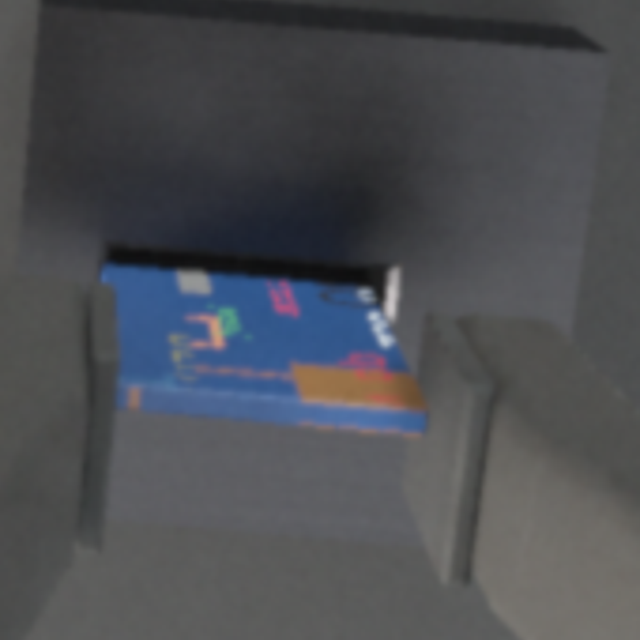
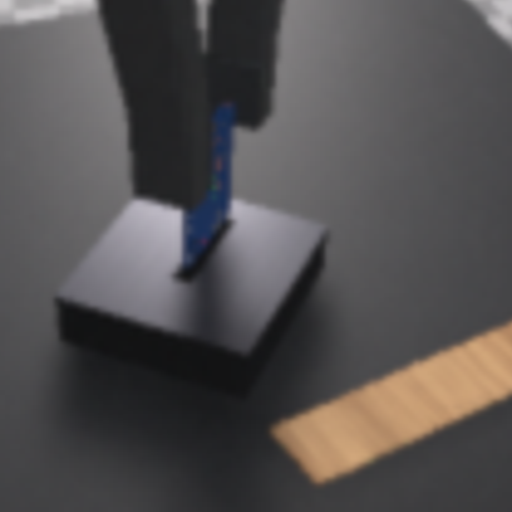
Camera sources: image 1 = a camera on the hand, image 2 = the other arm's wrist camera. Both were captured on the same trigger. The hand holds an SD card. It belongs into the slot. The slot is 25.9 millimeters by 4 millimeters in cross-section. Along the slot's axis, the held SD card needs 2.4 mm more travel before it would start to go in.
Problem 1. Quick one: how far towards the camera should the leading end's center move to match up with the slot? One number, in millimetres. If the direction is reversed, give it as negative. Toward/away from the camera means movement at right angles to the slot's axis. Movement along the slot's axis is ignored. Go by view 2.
1.2
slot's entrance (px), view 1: (247, 281)
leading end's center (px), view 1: (234, 287)
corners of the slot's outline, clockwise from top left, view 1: (107, 247), (391, 272), (386, 314), (103, 290)
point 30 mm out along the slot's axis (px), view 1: (280, 391)
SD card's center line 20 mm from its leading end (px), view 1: (254, 358)
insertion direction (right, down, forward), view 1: [0.03, -0.21, 0.98]
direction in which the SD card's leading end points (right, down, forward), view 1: [0.03, -0.21, 0.98]
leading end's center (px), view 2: (206, 237)
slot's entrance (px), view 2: (204, 248)
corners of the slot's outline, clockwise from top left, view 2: (218, 216), (233, 220), (189, 282), (173, 277)
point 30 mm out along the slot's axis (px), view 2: (205, 146)
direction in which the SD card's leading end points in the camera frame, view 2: [-0.03, 0.59, 0.81]
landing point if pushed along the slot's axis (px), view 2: (206, 245)
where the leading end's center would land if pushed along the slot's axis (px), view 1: (232, 279)
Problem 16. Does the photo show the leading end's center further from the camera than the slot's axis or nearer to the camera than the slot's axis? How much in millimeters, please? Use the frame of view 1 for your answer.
0.5 mm nearer
